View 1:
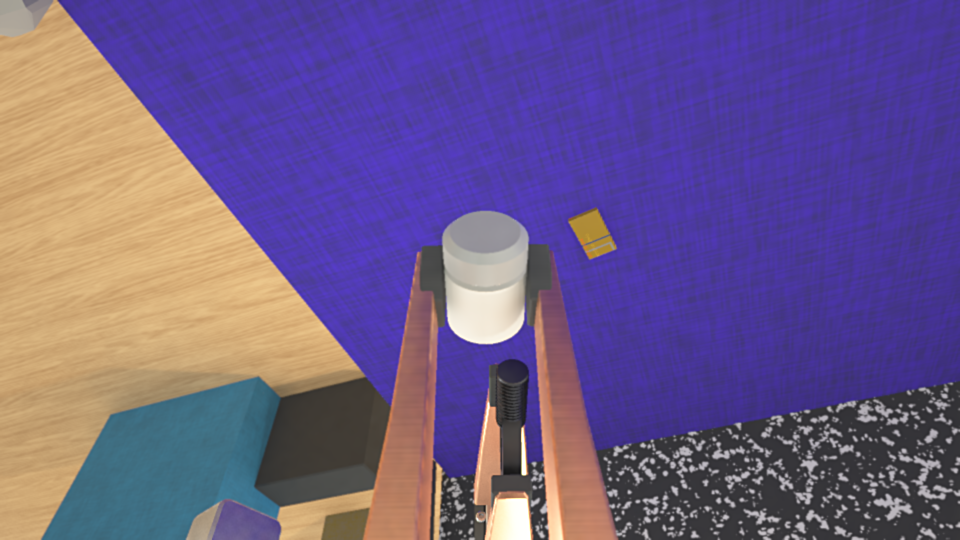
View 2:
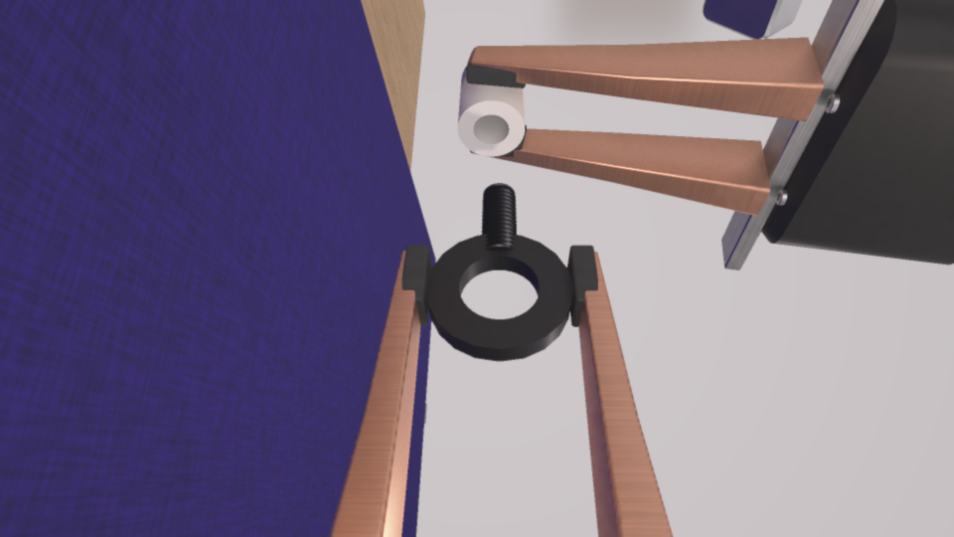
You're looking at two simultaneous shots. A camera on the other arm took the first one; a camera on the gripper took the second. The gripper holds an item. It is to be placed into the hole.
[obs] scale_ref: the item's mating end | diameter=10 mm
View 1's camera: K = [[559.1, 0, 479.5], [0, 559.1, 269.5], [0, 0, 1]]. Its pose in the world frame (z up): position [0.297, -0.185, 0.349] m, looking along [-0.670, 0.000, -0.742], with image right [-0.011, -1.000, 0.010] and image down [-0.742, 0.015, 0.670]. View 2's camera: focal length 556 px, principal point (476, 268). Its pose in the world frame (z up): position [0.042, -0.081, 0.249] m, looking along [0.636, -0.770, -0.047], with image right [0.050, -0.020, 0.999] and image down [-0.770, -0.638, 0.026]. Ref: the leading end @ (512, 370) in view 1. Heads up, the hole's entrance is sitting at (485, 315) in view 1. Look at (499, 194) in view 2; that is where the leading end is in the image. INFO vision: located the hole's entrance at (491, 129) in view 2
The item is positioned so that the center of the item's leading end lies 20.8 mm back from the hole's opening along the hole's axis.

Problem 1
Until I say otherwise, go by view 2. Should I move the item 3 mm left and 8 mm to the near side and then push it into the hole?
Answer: Yes. It's already straight, so go ahead.
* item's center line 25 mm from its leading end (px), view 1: (510, 420)
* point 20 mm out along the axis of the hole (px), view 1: (486, 362)
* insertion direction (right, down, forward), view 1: [-0.01, -0.76, -0.65]
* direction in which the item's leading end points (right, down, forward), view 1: [-0.01, -0.76, -0.65]
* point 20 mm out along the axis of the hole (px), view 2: (490, 172)
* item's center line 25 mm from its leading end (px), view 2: (499, 258)
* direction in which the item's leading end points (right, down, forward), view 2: [0.02, -0.77, 0.64]
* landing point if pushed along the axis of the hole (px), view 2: (499, 150)
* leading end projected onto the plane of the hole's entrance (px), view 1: (514, 321)
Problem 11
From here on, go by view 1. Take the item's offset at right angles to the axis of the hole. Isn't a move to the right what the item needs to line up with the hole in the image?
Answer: No
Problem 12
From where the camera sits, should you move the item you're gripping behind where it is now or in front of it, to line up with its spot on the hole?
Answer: Behind
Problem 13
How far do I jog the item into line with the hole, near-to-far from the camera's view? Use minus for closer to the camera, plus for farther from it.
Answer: +2 mm
